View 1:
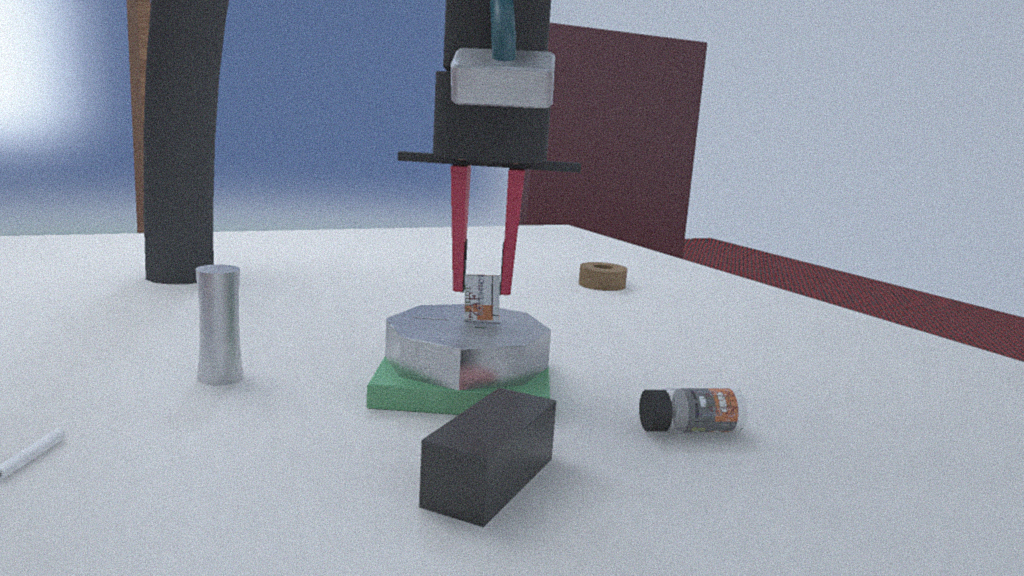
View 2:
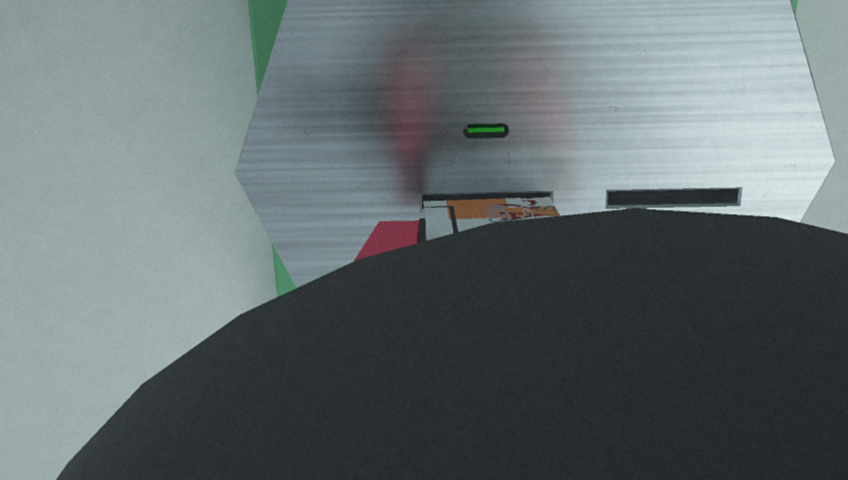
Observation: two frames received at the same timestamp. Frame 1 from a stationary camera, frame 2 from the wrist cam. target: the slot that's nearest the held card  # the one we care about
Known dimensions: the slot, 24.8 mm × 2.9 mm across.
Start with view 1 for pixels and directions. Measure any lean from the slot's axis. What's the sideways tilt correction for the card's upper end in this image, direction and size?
Right, 2°
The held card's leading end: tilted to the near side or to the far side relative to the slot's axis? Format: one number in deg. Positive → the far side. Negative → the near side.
0
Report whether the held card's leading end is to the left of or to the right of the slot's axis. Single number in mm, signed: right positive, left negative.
0.0
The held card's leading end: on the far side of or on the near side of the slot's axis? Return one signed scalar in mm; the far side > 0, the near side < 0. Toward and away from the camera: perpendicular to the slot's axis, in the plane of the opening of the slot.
0.0
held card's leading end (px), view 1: (481, 319)
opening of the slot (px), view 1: (481, 322)
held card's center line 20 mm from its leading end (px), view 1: (482, 291)
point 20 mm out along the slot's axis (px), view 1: (483, 294)
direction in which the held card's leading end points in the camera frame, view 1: [-0.02, 0.97, 0.23]
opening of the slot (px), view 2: (486, 201)
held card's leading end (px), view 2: (486, 204)
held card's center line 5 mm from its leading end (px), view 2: (489, 212)
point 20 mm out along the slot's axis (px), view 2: (492, 237)
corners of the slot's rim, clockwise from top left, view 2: (421, 195), (551, 193), (550, 207), (421, 210)
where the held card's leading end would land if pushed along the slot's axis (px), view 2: (486, 201)
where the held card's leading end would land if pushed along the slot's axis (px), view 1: (481, 322)
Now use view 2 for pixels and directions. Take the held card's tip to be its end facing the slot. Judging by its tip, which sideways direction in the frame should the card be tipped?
Right
